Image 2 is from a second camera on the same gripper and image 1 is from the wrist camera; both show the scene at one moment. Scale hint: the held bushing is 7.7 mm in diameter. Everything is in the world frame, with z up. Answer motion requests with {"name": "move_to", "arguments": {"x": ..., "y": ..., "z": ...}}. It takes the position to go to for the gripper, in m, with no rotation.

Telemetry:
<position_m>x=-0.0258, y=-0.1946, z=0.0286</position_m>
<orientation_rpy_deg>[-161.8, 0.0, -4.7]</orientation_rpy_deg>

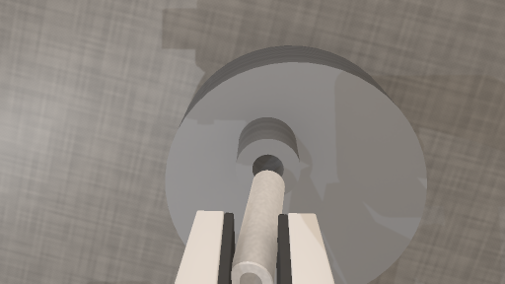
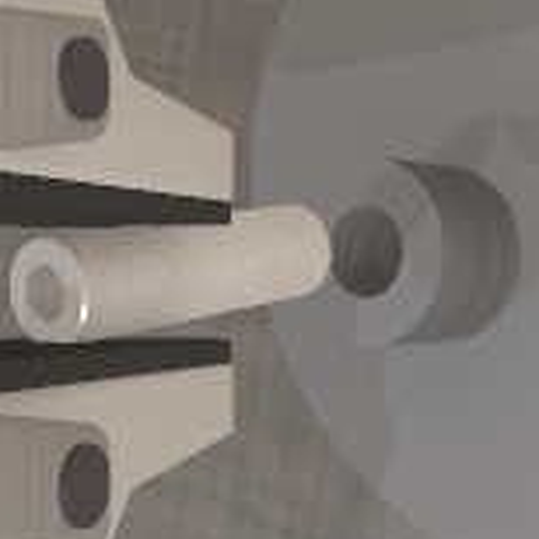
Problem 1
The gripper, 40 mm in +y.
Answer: {"name": "move_to", "arguments": {"x": -0.0258, "y": -0.1546, "z": 0.0286}}

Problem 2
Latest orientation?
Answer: [-161.8, 0.0, -4.7]
